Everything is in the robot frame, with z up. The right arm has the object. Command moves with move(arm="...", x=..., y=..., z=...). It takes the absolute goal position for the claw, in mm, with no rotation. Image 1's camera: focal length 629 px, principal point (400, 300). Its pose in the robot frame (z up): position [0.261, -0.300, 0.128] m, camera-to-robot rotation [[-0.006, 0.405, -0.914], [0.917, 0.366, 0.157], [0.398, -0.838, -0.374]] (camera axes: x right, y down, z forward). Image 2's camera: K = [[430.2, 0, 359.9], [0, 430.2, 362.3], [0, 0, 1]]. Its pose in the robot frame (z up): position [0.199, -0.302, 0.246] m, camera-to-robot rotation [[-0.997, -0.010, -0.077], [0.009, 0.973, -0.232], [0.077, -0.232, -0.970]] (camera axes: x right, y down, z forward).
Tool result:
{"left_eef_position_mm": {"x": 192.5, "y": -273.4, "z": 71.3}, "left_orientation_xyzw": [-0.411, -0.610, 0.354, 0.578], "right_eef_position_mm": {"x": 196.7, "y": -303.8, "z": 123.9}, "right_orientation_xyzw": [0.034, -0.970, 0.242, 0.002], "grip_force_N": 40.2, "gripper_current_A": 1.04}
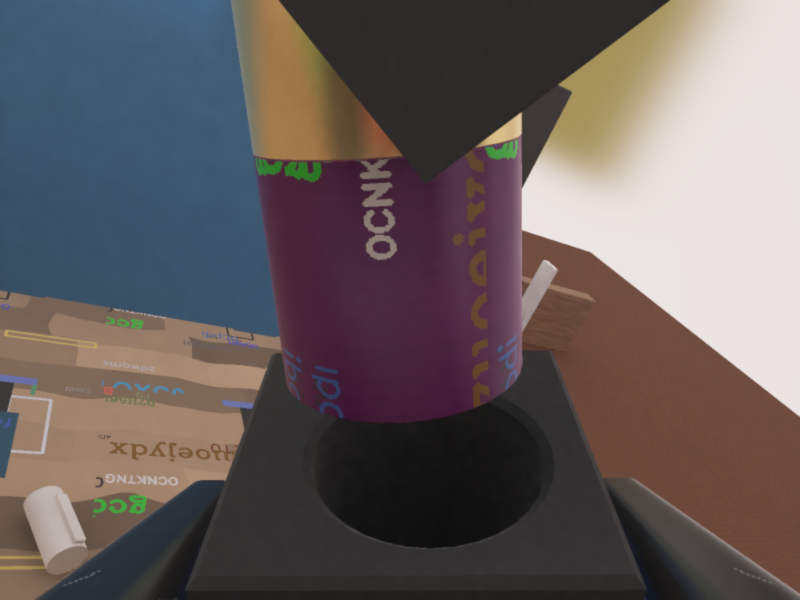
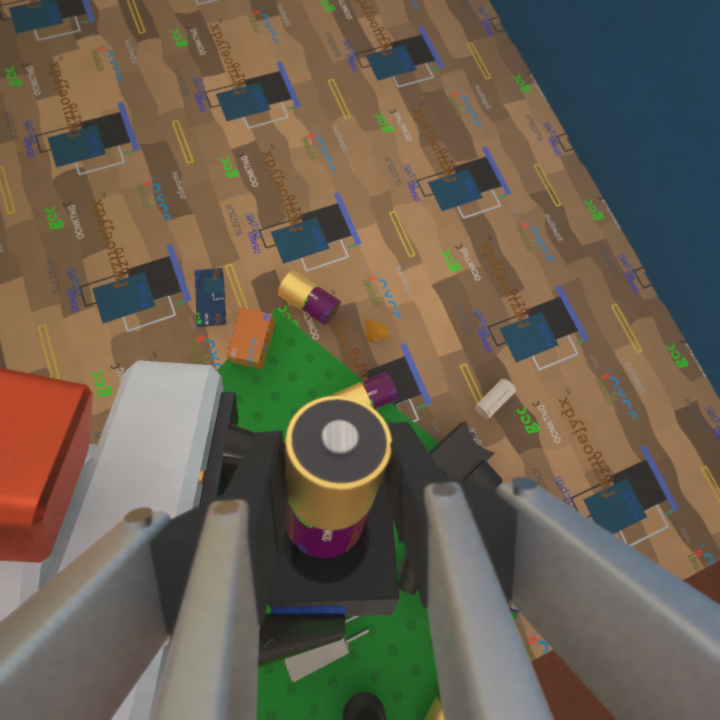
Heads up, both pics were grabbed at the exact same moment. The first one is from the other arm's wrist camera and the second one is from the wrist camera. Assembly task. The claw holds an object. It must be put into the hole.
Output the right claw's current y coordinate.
-303.8

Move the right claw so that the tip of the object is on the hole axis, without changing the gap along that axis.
move(arm="right", x=196.5, y=-301.4, z=125.0)

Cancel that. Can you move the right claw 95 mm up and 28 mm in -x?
move(arm="right", x=168.7, y=-303.8, z=218.9)
